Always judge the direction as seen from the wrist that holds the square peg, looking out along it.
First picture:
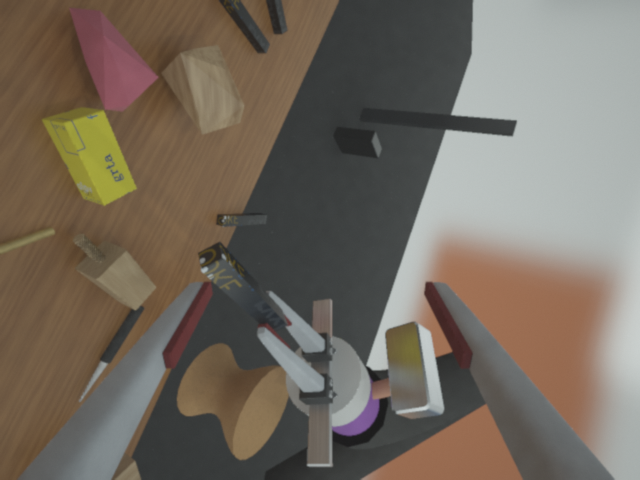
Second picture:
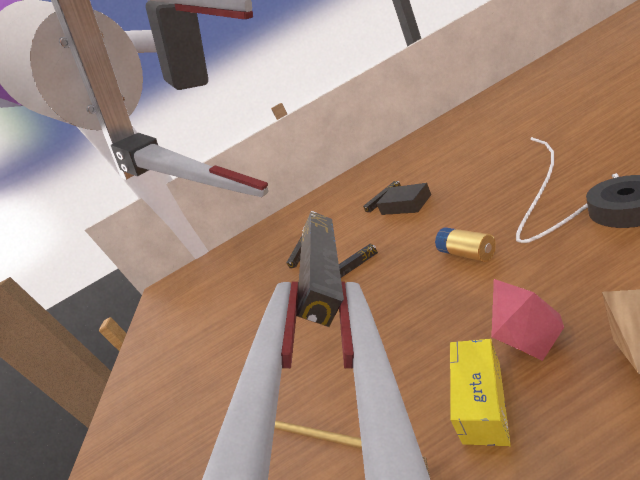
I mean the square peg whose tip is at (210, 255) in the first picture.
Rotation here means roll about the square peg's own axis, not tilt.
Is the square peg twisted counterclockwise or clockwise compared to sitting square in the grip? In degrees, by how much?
clockwise, 23°
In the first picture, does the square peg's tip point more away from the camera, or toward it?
toward
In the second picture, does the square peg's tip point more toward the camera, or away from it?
away
